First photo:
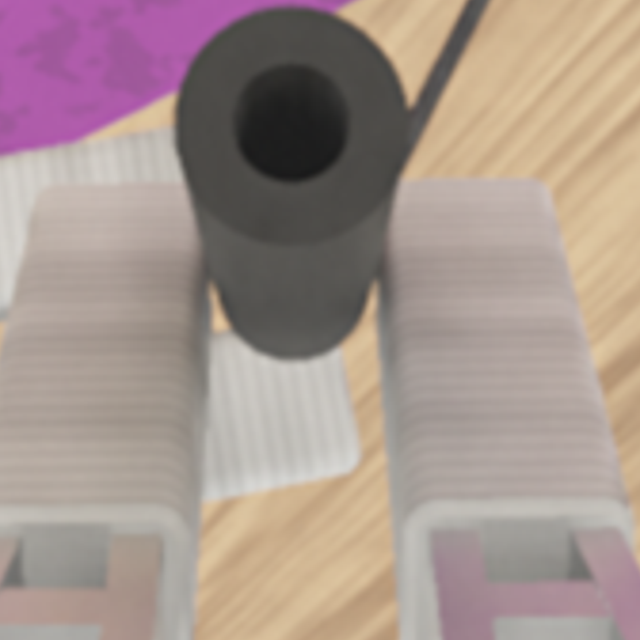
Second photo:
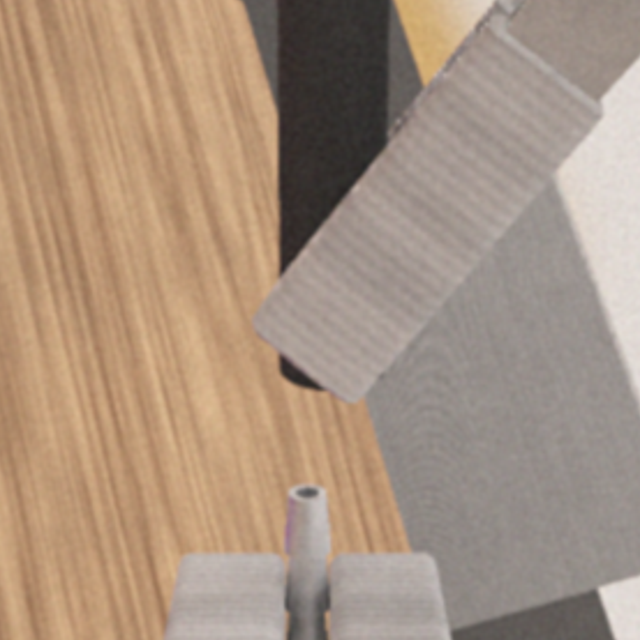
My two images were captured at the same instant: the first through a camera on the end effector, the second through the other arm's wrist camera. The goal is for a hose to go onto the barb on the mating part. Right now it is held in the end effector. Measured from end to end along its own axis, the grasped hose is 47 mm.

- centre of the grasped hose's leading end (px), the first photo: (293, 279)
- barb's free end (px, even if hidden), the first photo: (264, 271)
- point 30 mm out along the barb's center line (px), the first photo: (255, 194)
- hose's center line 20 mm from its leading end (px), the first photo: (292, 228)
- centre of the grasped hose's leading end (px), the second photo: (331, 372)
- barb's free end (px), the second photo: (307, 492)
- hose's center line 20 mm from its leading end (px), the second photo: (332, 149)
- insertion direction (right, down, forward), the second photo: [0.00, 0.97, 0.25]
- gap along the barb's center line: 10.7 mm
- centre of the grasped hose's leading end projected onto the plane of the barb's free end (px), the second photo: (331, 484)
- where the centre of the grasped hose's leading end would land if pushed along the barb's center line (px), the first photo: (293, 301)
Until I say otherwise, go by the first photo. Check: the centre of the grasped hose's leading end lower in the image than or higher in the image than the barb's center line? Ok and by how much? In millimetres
1.8 mm lower
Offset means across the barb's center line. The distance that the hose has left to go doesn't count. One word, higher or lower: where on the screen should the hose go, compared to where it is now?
higher
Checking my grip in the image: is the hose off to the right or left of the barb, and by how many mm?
Right, 1.9 mm
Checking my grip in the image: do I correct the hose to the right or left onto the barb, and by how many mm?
Left, 1.9 mm
